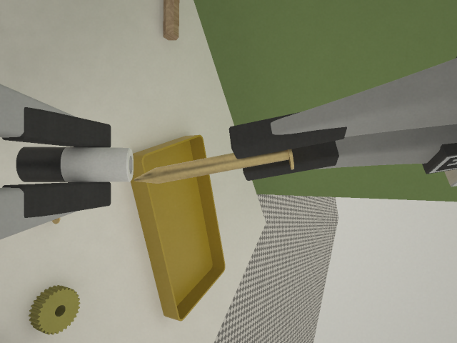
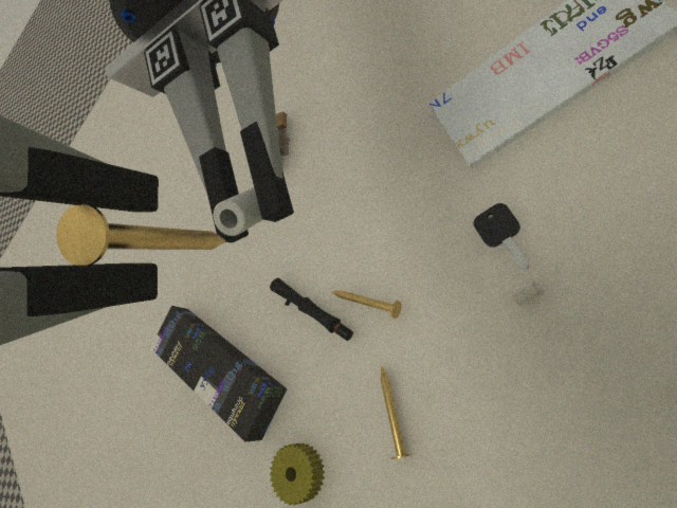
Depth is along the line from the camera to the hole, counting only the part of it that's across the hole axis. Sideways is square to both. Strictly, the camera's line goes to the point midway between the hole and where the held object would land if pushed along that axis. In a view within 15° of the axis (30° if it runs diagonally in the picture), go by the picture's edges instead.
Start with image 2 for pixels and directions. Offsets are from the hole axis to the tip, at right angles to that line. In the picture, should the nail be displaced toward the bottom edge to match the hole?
No

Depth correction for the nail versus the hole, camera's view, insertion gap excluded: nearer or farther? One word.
nearer

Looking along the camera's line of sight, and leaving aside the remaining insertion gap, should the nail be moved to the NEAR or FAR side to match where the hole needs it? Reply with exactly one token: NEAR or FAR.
NEAR

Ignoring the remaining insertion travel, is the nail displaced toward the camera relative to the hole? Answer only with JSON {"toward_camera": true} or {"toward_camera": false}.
{"toward_camera": false}

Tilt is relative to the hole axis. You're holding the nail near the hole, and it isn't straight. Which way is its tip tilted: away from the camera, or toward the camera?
away

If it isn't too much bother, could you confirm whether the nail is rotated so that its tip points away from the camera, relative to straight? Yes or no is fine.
Yes

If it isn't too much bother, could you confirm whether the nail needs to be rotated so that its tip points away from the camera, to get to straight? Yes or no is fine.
No

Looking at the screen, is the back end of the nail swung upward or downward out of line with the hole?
upward
